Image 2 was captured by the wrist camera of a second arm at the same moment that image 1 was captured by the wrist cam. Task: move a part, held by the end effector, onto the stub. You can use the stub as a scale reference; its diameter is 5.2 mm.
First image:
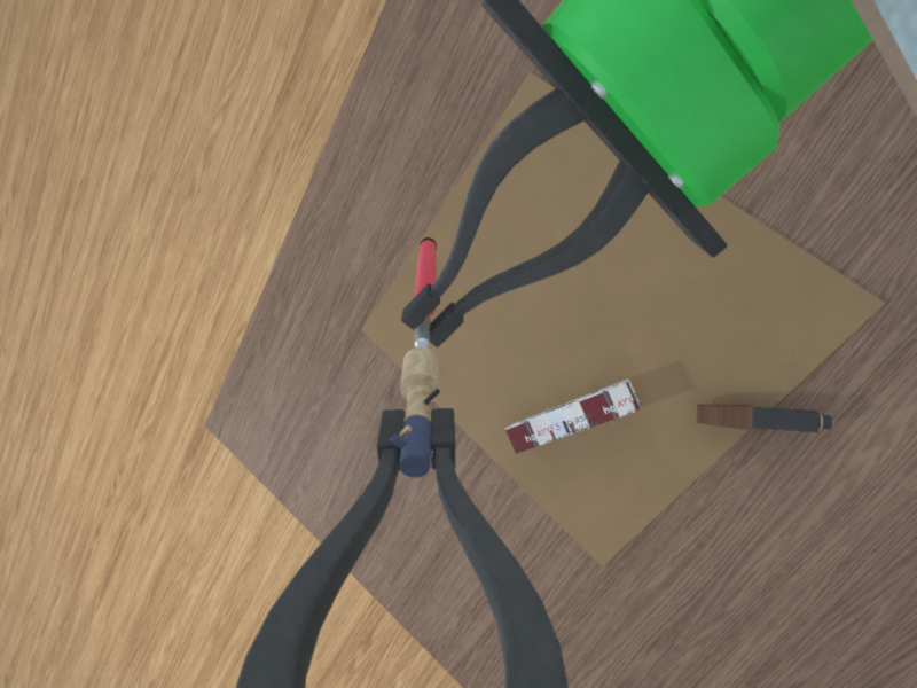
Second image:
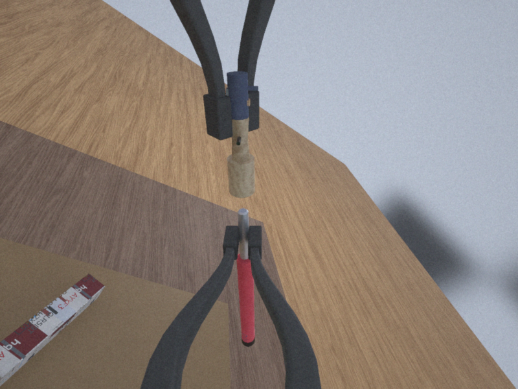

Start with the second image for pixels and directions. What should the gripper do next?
It's lined up and straight, so guide it straight on.
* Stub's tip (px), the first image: (422, 345)
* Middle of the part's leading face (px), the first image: (421, 361)
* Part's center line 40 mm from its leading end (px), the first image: (416, 440)
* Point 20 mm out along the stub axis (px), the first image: (420, 376)
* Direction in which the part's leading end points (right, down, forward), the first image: [-0.04, -0.50, 0.87]
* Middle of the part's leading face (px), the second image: (242, 191)
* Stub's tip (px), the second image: (242, 210)
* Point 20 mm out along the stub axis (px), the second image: (241, 173)
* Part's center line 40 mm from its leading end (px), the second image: (238, 101)
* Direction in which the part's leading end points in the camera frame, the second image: [0.00, 0.83, 0.55]
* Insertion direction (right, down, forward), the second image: [0.00, 0.83, 0.55]
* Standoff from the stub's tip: 1.09 cm
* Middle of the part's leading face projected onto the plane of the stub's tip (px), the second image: (242, 210)
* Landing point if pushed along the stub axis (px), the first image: (422, 345)
